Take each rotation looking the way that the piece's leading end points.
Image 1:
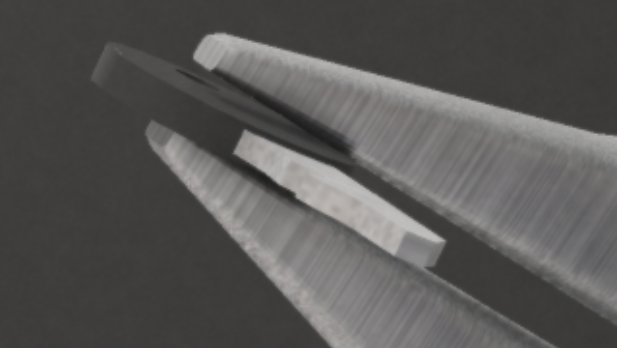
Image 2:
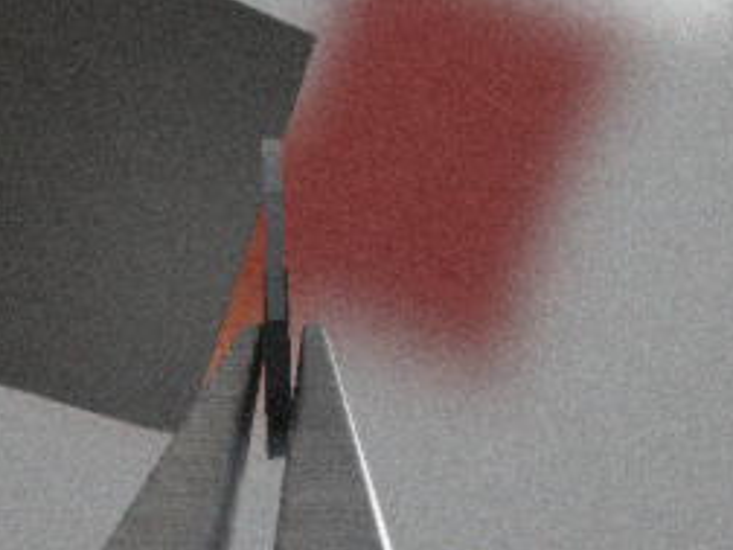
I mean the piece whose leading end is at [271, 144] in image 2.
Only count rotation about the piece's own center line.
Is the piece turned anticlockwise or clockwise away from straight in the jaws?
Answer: Clockwise

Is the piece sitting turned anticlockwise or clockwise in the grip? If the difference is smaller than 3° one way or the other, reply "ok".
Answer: Clockwise
